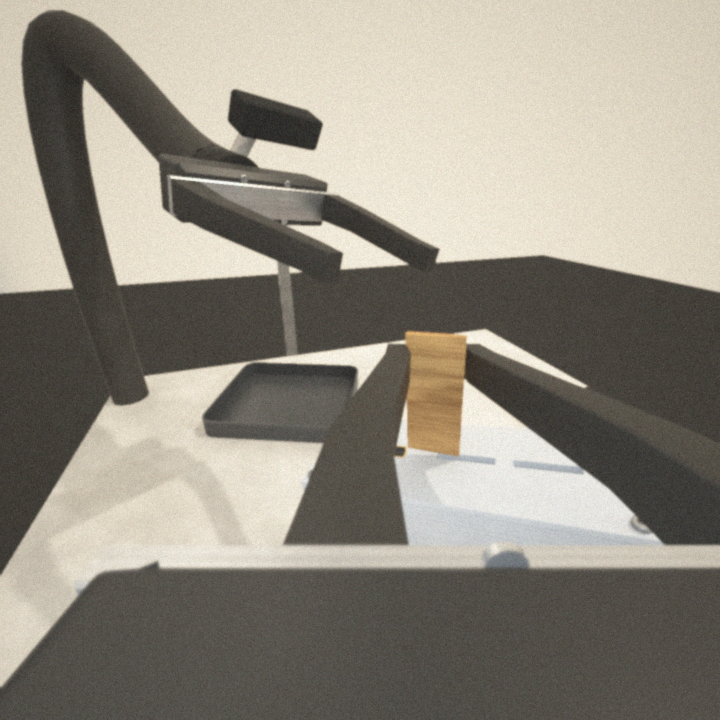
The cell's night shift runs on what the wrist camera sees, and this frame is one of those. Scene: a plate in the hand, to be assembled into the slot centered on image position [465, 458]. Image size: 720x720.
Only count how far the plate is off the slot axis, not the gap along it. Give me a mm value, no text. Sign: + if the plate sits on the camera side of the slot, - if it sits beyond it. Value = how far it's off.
-3.7
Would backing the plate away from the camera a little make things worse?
Yes
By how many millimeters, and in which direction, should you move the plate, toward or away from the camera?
3.7 mm toward the camera
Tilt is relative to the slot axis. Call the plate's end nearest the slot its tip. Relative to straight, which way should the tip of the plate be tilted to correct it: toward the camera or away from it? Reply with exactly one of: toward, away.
toward
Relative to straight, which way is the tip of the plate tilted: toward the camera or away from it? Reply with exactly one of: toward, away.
away
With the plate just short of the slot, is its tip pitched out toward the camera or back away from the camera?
Back away from the camera
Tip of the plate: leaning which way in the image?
Left
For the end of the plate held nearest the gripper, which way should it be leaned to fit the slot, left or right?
left
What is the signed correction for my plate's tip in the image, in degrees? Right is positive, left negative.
8°
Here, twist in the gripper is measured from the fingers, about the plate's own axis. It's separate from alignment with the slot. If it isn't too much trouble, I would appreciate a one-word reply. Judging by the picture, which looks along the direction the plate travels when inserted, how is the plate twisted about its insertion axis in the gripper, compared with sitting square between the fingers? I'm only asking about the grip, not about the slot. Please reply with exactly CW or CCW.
CW
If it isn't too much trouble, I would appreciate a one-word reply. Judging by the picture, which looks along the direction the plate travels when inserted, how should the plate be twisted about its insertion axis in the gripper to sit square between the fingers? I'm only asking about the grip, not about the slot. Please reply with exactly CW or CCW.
CCW
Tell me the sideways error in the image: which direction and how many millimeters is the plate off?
Left, 15.3 mm
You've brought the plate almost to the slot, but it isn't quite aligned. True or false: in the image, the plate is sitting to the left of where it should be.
True
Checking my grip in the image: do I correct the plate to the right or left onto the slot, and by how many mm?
Right, 15.3 mm
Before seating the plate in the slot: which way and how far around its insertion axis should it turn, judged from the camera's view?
clockwise 4°
